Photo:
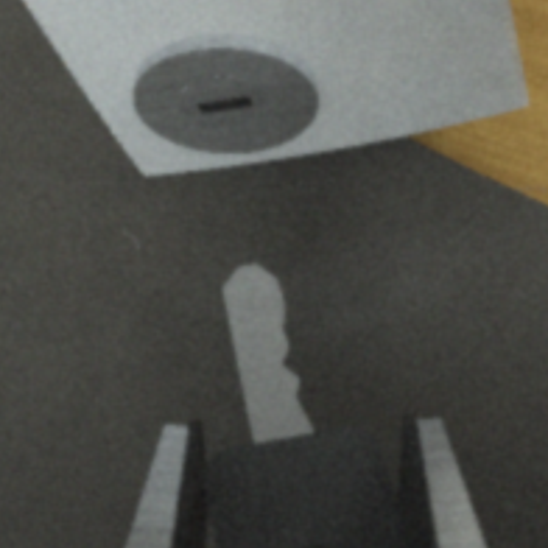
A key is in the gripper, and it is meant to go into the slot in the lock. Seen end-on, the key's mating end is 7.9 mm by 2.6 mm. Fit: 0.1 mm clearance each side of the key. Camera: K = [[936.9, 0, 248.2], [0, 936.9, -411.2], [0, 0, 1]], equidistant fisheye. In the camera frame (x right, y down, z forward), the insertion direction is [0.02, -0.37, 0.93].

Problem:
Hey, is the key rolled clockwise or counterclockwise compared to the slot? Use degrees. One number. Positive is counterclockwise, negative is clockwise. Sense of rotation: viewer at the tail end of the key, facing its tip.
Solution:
-14
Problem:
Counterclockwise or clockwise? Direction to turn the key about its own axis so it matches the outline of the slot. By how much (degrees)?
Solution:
14 deg counterclockwise
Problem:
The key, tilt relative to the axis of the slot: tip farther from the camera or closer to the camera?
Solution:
closer
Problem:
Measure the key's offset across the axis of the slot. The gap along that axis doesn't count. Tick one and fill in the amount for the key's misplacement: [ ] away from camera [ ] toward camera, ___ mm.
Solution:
Away from camera, 11.1 mm
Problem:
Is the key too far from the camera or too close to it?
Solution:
Too far from the camera, by 11.1 mm.
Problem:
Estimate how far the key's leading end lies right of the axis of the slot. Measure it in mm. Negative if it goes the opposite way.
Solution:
4.0
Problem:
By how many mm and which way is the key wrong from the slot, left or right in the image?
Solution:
4.0 mm right
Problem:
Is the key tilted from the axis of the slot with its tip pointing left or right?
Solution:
left
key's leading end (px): (247, 268)
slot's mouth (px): (225, 105)
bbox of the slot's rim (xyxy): [196, 95, 254, 114]
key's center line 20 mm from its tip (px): (275, 394)
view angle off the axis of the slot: 53 deg
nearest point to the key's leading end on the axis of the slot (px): (219, 232)
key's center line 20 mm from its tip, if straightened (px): (244, 394)
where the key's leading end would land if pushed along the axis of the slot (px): (250, 146)
